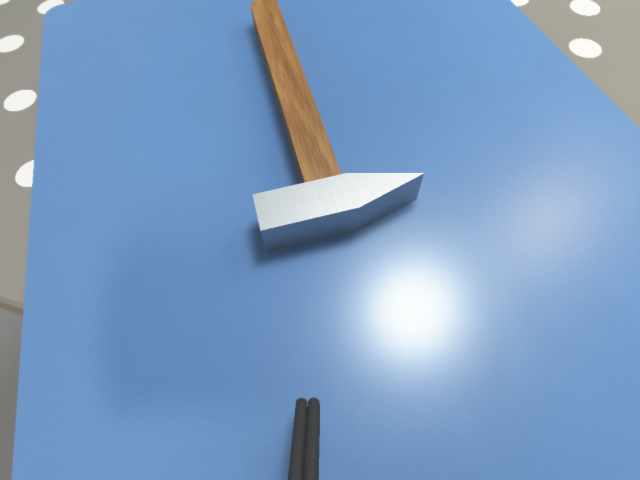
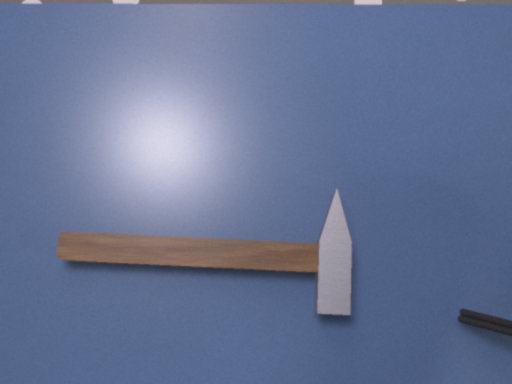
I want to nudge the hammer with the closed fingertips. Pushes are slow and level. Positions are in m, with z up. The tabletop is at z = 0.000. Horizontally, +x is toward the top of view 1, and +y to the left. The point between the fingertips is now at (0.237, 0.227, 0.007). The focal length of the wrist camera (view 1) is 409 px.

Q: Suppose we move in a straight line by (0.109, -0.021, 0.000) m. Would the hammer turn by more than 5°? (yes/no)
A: yes

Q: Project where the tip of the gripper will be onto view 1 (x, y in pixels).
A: (352, 176)
